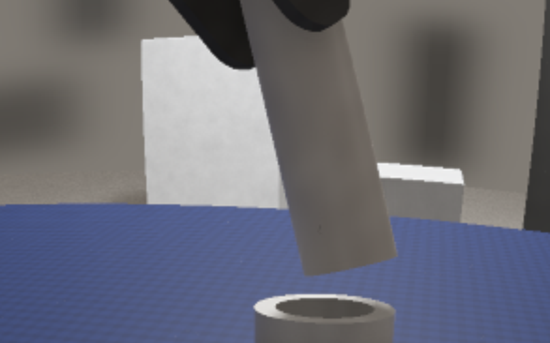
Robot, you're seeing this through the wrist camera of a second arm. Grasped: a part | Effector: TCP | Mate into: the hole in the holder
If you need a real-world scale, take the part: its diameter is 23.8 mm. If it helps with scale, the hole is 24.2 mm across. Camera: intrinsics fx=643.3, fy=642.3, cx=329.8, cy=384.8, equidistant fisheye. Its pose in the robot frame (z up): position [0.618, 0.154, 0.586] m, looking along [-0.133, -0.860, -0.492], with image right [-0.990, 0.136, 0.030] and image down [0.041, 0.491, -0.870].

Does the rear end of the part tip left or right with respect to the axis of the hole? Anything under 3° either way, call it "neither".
left
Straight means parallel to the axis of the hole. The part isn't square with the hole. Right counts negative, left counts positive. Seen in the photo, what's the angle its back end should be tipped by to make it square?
-15°
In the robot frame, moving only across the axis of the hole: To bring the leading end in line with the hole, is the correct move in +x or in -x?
+x
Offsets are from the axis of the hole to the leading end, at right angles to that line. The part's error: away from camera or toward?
Away from the camera.
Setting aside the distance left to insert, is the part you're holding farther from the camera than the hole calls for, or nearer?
Farther
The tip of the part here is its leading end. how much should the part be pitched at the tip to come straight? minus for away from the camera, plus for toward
-4°
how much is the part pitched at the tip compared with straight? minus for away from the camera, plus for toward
+4°
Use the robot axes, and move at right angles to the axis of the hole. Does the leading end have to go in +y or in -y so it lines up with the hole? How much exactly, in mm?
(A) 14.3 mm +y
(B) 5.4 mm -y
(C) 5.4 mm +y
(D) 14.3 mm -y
C
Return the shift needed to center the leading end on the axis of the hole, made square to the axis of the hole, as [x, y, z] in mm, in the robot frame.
[6.9, 5.4, 1.2]
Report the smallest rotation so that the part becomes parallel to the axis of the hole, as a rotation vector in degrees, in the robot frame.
[-6, -14, -3]
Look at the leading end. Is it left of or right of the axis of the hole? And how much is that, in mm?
right, 6.0 mm
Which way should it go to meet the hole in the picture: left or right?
Left
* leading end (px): [350, 265]
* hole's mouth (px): [324, 307]
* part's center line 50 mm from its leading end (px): [306, 72]
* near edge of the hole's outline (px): [323, 318]
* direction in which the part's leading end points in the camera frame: [0.22, 0.94, 0.25]
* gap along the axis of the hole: 9.5 mm
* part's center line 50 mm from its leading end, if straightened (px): [358, 64]
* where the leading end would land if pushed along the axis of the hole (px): [349, 302]
